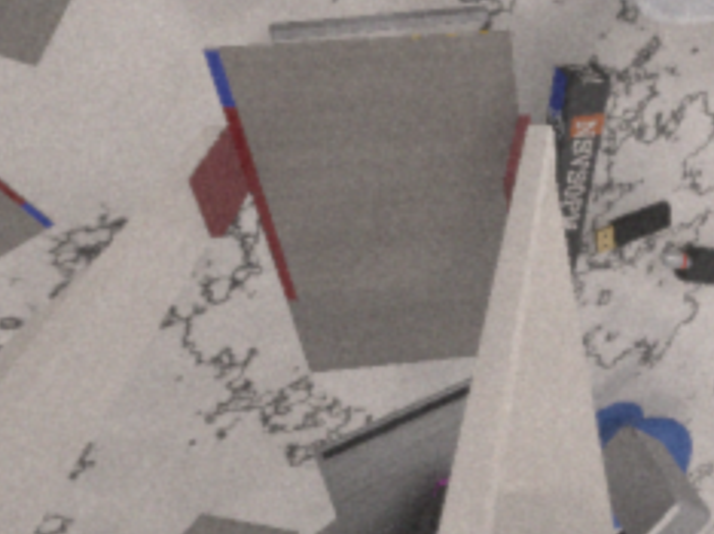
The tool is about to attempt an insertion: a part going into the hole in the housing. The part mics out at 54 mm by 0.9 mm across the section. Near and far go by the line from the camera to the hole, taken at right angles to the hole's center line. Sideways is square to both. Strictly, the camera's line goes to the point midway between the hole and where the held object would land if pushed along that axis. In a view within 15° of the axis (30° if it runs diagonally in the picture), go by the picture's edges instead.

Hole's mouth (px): (432, 404)
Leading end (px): (428, 360)
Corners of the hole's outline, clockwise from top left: (321, 450), (529, 355), (533, 362), (324, 458)
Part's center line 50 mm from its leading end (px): (393, 195)
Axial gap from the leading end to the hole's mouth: 21.8 mm
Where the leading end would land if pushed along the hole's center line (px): (441, 418)
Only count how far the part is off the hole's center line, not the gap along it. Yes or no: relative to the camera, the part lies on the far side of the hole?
No
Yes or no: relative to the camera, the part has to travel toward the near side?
No
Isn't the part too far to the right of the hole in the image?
Yes
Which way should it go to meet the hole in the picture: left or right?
Left
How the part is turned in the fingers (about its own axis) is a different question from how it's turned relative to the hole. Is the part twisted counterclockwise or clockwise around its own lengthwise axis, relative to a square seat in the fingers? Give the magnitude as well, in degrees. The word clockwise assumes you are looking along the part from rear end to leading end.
Counterclockwise, 8°
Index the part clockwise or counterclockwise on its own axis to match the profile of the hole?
Counterclockwise
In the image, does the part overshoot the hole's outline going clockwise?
Yes.
